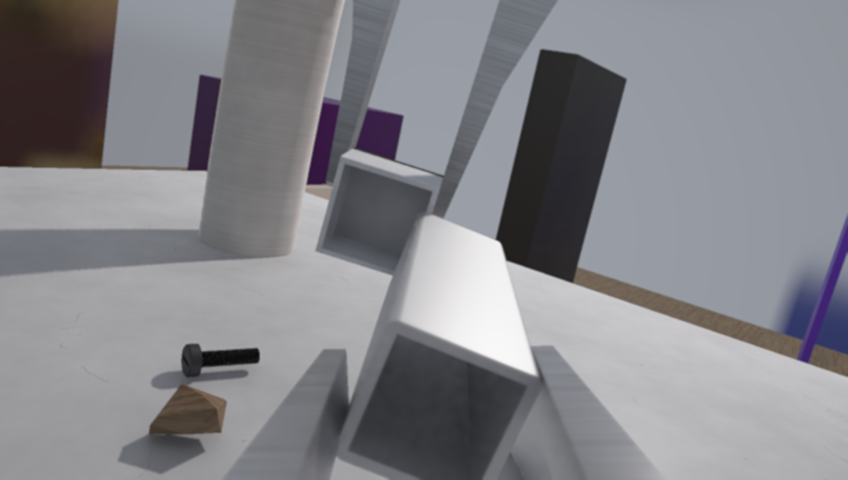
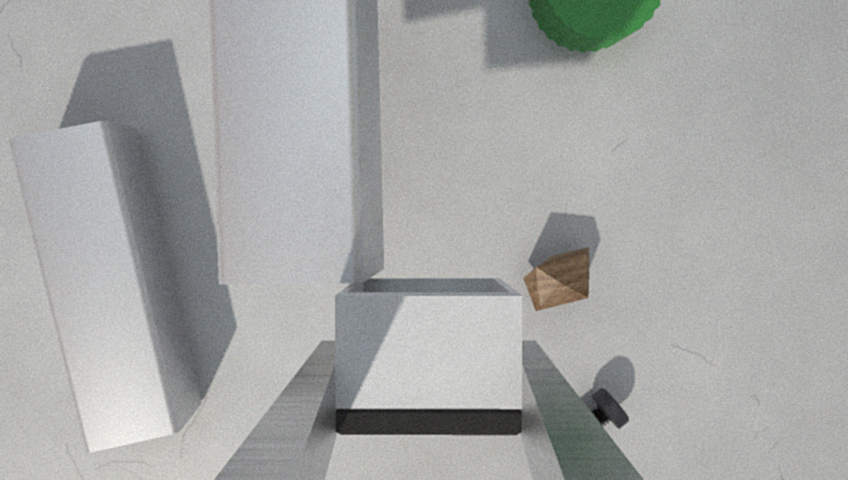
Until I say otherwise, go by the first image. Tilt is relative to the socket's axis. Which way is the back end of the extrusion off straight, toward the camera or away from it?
Toward the camera, by 2°.
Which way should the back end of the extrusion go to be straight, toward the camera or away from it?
Away from the camera, by 2°.
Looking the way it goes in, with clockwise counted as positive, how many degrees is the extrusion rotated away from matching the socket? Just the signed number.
+5
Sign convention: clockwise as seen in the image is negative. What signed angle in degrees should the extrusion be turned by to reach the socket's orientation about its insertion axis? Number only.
5
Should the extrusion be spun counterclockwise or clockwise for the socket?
Counterclockwise
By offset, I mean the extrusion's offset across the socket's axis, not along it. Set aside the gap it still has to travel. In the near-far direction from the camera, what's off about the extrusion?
It's too far from the camera.
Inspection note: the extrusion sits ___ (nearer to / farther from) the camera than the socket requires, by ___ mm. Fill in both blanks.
Farther from, 6.7 mm
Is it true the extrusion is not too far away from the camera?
No
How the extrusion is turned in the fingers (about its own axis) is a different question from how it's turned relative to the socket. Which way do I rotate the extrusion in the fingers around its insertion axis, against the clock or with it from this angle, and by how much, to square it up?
Against the clock, 23°
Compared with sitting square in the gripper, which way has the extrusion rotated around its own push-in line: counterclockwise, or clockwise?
It has rotated clockwise, by 23 degrees.
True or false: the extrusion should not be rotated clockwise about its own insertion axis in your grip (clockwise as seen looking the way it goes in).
True
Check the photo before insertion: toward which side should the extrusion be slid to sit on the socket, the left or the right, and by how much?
The left, 27.0 mm
